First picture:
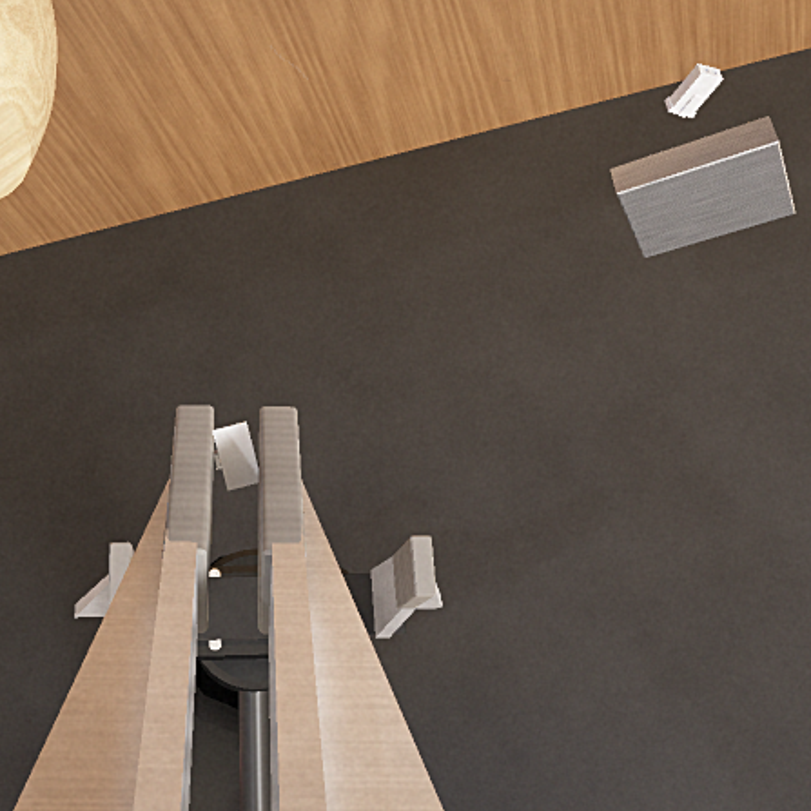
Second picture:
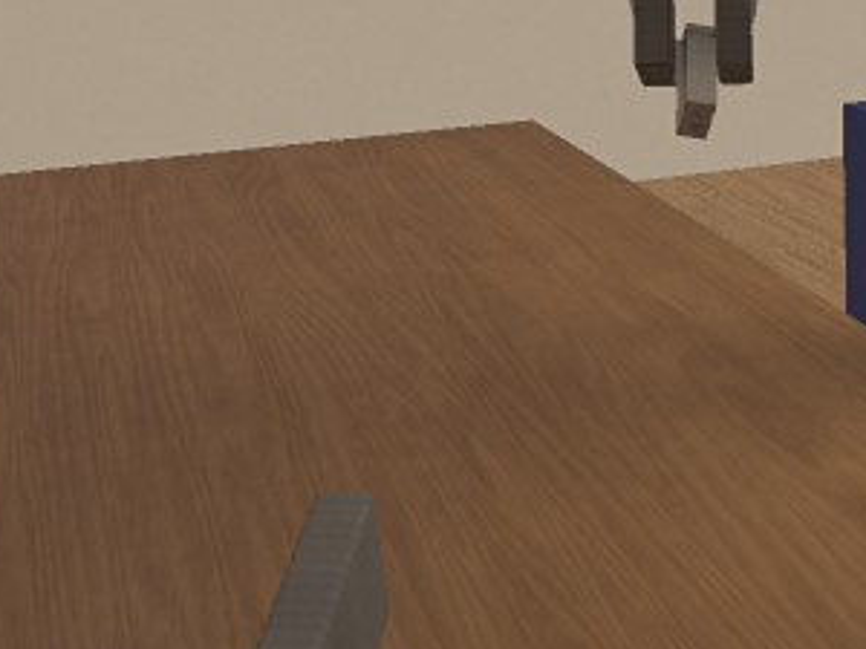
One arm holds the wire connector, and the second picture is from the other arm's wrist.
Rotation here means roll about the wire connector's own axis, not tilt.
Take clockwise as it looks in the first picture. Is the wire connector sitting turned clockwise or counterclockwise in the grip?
Counterclockwise
